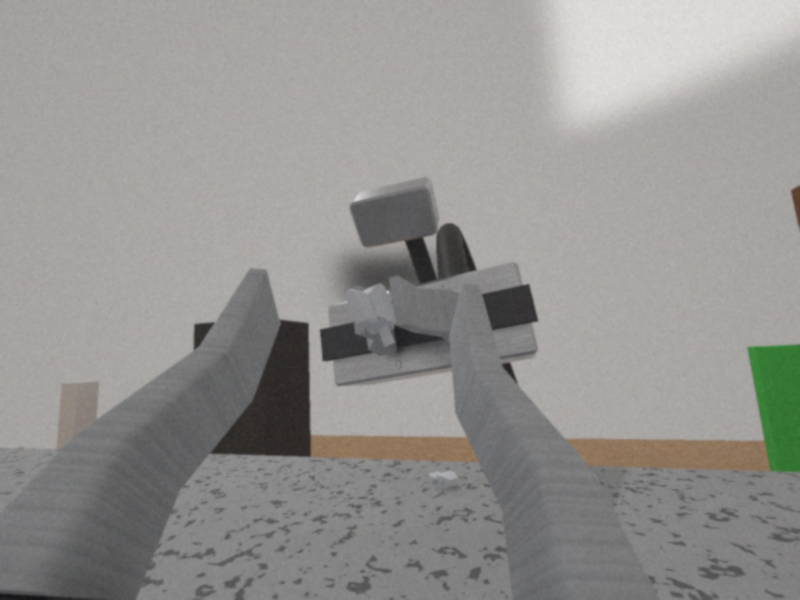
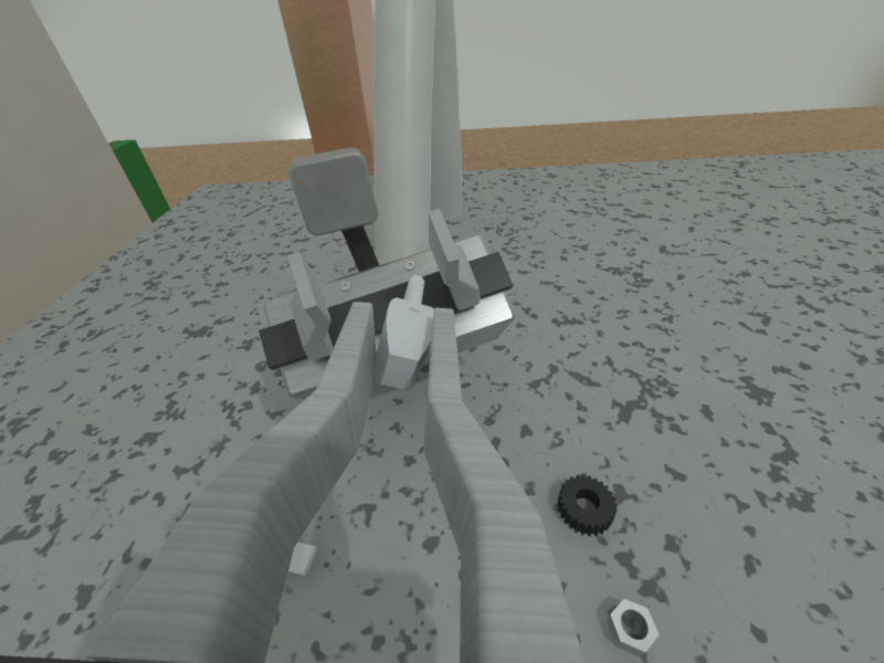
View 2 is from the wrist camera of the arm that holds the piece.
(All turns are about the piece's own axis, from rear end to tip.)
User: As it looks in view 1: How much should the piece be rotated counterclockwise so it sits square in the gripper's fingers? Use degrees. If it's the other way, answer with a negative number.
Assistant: -13

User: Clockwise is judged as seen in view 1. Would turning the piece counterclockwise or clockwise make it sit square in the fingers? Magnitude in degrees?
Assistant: 13° clockwise

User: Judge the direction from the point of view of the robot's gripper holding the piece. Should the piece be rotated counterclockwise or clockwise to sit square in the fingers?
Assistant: Counterclockwise

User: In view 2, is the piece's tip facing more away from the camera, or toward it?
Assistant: Away

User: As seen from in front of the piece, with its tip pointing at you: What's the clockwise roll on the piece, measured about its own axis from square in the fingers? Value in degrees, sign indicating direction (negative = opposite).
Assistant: -13
